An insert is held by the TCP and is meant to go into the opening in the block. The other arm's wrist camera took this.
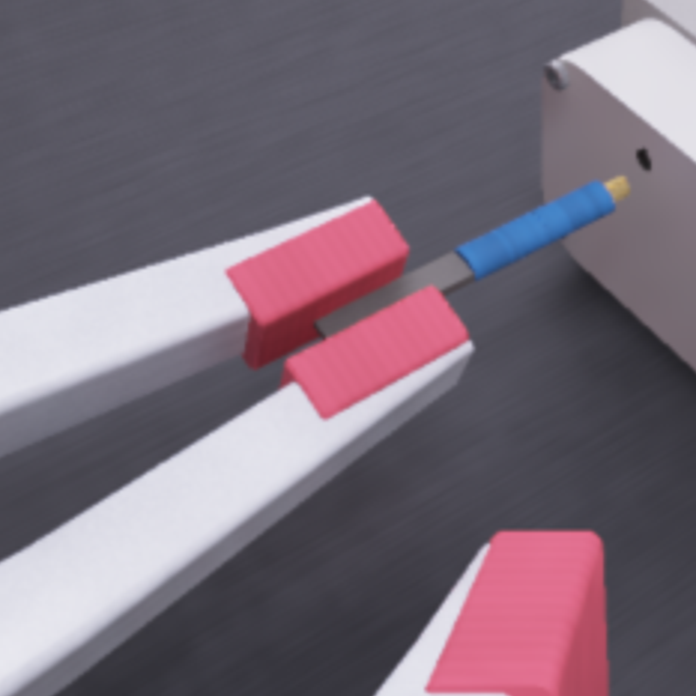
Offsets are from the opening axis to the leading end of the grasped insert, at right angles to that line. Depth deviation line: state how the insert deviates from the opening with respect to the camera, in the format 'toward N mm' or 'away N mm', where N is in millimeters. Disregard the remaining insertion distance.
away 5.9 mm
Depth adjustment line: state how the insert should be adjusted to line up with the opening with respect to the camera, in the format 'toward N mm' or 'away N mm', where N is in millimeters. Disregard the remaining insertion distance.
toward 5.9 mm
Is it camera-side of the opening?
No.
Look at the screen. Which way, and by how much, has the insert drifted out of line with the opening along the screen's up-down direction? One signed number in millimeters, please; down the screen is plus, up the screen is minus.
+2.5 mm
